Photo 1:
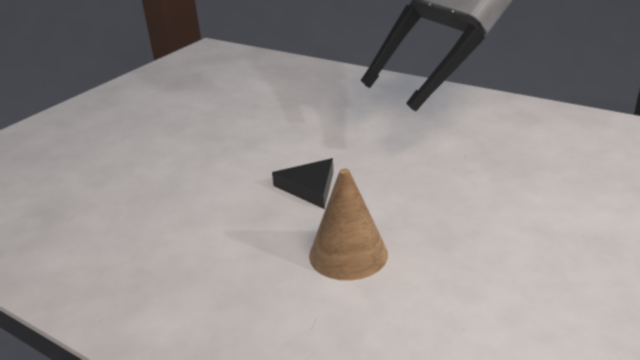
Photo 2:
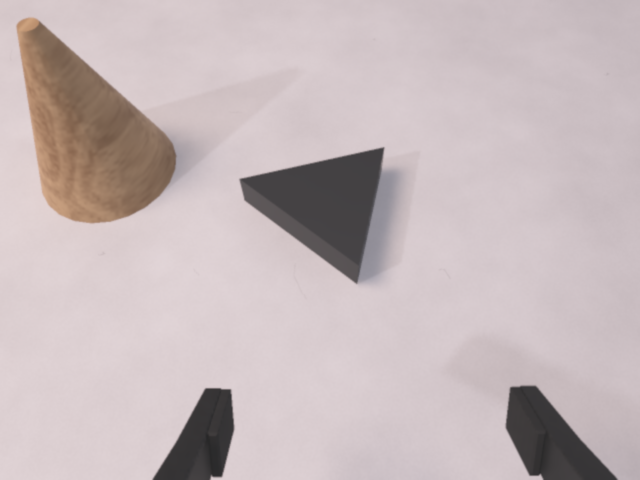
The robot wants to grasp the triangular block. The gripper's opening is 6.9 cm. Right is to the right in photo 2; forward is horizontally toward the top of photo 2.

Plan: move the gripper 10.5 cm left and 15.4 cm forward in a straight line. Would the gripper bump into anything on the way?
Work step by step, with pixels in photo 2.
Path of the gripper's tip: (369, 407) to (96, 27)
Height above the table: 6.7 cm to 6.7 cm
After 15.0 cm, a finger hits the wooden cone at (35, 61).
Answer: Yes.
